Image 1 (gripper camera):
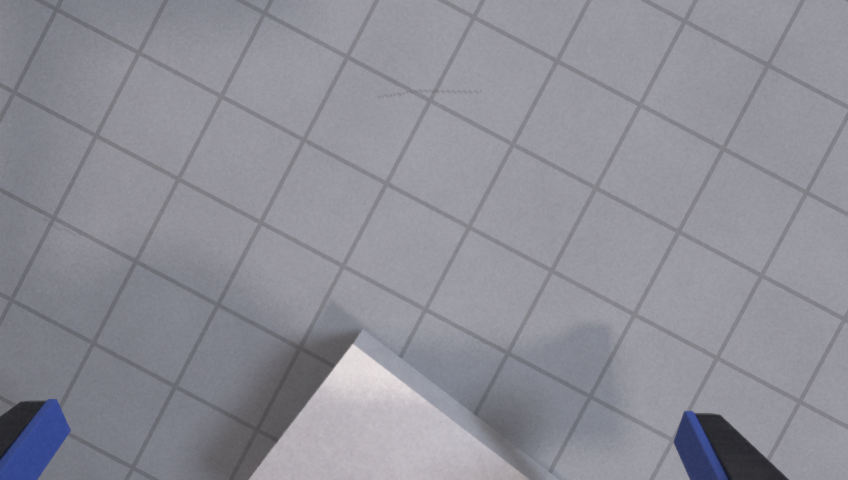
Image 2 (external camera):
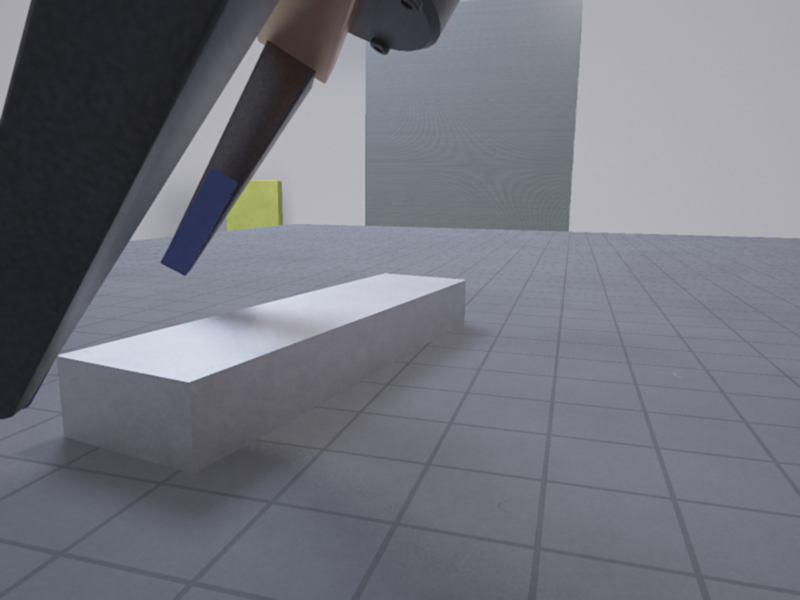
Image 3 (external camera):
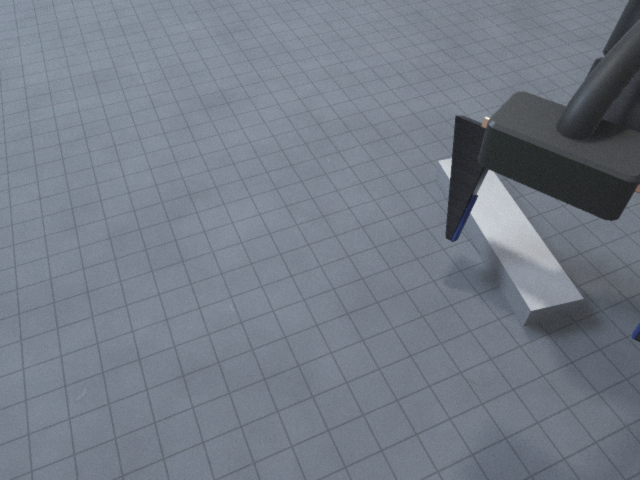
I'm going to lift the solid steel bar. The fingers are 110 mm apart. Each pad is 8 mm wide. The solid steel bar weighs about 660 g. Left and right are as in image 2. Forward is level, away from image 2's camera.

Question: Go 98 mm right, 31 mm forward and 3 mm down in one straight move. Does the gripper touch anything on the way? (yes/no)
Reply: no
